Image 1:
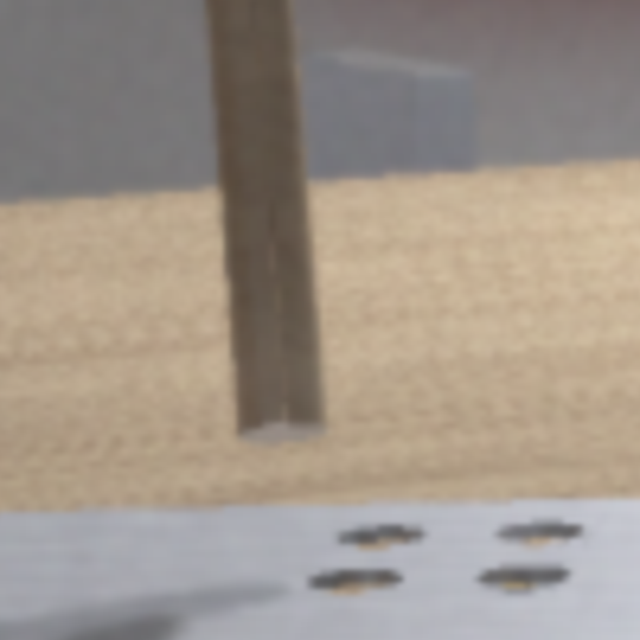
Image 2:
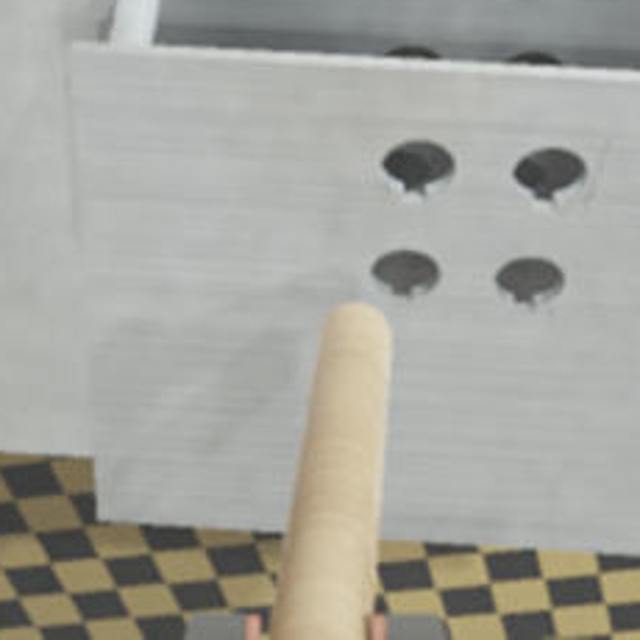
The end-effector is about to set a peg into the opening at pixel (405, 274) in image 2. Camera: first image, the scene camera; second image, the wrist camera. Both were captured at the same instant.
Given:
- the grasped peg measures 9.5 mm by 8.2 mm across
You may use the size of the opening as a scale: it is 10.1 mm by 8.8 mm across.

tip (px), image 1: (283,434)
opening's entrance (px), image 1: (355,580)
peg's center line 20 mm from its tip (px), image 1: (266,224)
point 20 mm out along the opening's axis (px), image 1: (346,363)
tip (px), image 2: (355,335)
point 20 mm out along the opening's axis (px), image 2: (412,413)
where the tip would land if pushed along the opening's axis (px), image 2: (354,250)
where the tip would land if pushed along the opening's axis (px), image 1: (289,572)
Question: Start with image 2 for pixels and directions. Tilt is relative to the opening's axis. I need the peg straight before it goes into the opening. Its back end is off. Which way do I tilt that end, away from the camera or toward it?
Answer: Away from the camera.
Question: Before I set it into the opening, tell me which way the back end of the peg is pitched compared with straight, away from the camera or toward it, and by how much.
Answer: Toward the camera by 22°
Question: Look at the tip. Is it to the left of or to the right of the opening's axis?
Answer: left
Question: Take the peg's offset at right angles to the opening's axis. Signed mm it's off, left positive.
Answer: 6 mm
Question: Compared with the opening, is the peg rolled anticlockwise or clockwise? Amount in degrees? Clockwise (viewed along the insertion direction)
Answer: anticlockwise, 1 degree
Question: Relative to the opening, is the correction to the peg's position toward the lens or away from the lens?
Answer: Away from the lens
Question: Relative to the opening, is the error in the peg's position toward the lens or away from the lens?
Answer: Toward the lens
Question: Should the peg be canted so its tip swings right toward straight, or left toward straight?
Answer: Left
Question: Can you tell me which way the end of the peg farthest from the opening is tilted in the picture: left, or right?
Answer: Left
